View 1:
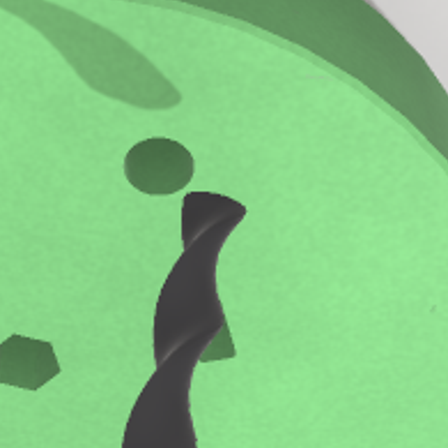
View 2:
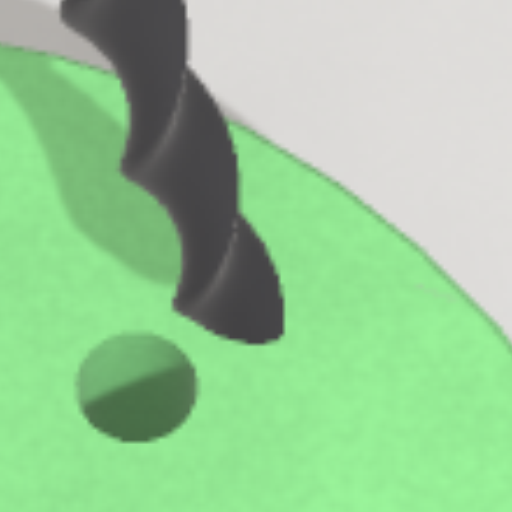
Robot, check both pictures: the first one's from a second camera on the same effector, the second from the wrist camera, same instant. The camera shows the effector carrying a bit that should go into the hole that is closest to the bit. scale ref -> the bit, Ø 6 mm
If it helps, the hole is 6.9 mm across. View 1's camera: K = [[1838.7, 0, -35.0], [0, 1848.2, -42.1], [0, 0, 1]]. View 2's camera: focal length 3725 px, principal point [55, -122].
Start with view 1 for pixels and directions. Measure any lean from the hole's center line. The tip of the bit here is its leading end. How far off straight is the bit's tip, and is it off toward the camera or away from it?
2°, toward the camera
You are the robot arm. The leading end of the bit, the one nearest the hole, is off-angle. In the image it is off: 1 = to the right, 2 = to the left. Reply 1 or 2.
1
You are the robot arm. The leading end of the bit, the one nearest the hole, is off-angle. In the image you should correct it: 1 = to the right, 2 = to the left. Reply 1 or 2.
2
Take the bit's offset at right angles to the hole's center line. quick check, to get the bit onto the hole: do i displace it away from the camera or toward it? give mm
away from the camera, 2 mm
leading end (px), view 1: [215, 204]
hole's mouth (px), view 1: [158, 166]
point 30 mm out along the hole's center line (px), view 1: [159, 378]
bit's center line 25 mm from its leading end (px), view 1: [171, 397]
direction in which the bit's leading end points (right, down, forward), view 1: [0.26, -0.52, 0.81]
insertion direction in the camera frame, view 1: [0.09, -0.49, 0.87]
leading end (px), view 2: [234, 317]
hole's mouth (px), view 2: [136, 386]
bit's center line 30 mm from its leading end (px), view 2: [132, 35]
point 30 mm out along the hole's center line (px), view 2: [131, 121]
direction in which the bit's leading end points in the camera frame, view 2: [0.20, 0.55, 0.81]
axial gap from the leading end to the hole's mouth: 8 mm
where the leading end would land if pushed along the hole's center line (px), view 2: [233, 383]
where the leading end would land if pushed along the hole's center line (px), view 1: [212, 153]
